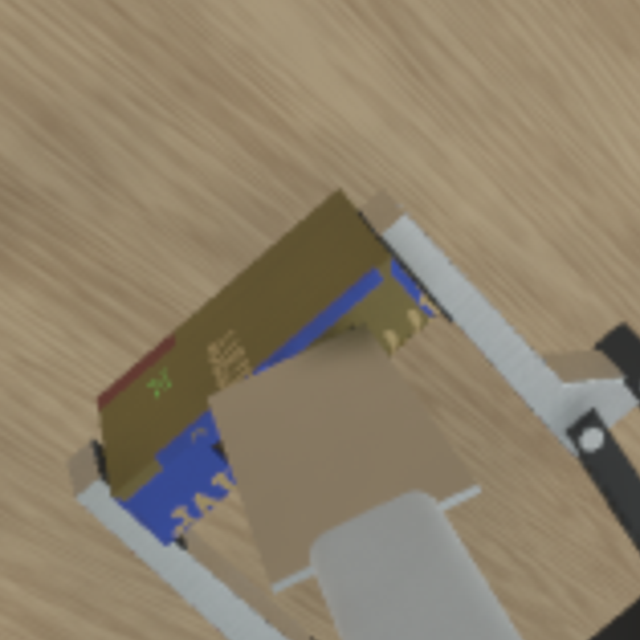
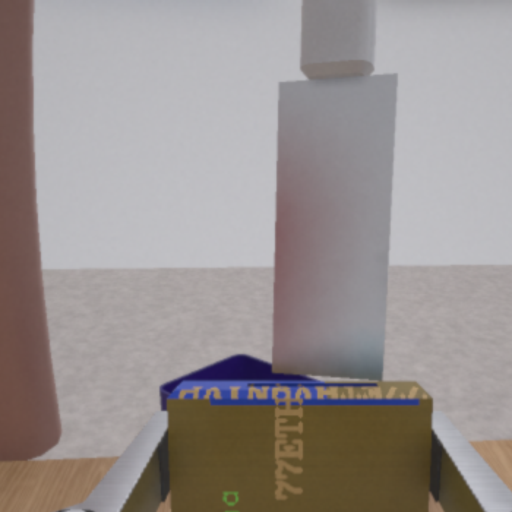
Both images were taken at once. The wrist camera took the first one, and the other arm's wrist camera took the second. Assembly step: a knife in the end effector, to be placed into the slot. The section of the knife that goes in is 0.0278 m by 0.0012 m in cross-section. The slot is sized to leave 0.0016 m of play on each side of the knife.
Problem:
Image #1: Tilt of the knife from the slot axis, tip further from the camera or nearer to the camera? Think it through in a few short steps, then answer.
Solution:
Tip at [286, 361]
50 mm back along its center line: [345, 478]
If it were straight, that would be at [347, 494]
The difference has a component of 15.2 px nearer to the camera
At about 6.7 px/mm, that's 15.2 / 6.7 = 2.3 mm
Its tail end leans asin(2.3 / 50) = 3° that way, so its tip points further from the camera
Answer: further
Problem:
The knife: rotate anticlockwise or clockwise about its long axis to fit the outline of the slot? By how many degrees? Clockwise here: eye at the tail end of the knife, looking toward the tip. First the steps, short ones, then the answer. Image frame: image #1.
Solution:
Across its tip, its midline runs from [208, 398] to [364, 324]
Matched to the slot, that would run from [222, 417] to [351, 304]
So it's rolled about 17° clockwise
Answer: anticlockwise, 17°
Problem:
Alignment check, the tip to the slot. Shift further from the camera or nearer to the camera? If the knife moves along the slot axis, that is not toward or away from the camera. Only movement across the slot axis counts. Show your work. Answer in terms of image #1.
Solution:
Image #1: tip at [286, 361], slot at [290, 395]
Image #2: tip at [326, 376], slot at [312, 384]
Let g be the gap along the axis, d the offset away from image #1's camera, and s the offset to the right in image #1
s ≈ 1.7 mm
In image #1 it looks -5.2 mm out along the axis: 0.4 g + 0.92 d - 0.01 s = -5.2
In image #2 it looks 2.1 mm out along the axis: 0.98 g - 0.21 d - 0.06 s = 2.1
Solving: g = 1.0 mm, d = -6.0 mm
Answer: further
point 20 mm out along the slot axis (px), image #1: [311, 444]
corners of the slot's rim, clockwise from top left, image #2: [247, 382], [376, 382], [378, 386], [246, 386]
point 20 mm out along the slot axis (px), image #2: [312, 300]
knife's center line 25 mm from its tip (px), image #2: [329, 273]
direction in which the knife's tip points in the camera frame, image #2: [-0.03, 0.99, 0.12]
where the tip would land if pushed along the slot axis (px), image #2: [326, 380]
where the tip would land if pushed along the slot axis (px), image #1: [285, 359]
